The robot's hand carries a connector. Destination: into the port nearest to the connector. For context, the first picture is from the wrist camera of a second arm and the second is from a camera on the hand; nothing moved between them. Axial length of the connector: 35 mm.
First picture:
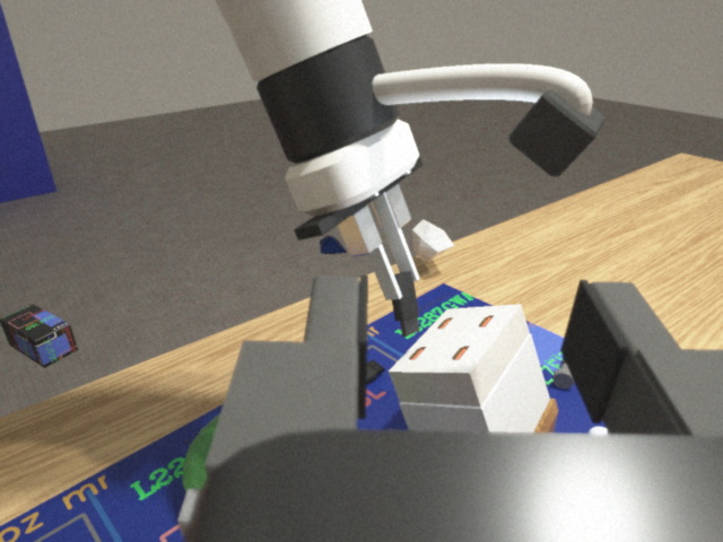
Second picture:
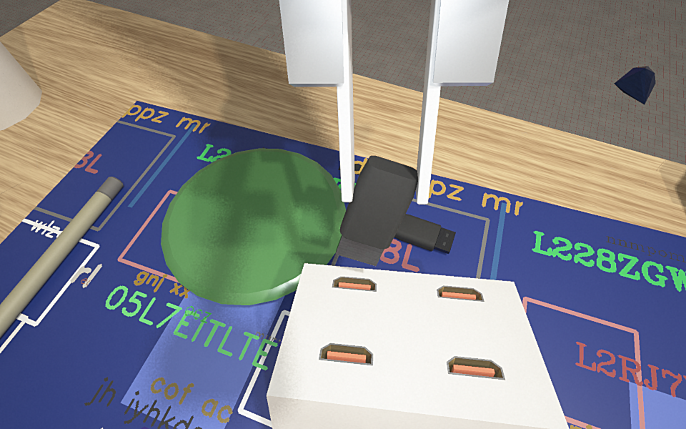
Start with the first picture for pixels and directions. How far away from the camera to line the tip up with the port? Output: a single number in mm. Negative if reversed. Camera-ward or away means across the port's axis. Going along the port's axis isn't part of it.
0.0
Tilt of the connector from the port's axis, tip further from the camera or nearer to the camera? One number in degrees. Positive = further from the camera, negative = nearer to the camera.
-12
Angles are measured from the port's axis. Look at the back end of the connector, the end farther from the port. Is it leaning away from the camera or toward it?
Away
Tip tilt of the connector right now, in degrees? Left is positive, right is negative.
+10°
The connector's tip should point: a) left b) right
b
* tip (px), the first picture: (410, 333)
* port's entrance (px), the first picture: (416, 353)
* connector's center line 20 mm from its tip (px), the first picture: (404, 299)
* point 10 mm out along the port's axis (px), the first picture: (411, 338)
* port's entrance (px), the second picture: (354, 283)
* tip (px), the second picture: (356, 256)
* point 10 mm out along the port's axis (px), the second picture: (355, 262)
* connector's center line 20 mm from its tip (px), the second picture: (376, 209)
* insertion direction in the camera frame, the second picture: [-0.02, 0.82, 0.57]
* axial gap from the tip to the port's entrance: 12.8 mm
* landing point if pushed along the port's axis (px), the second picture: (354, 283)
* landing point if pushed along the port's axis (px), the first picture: (417, 353)
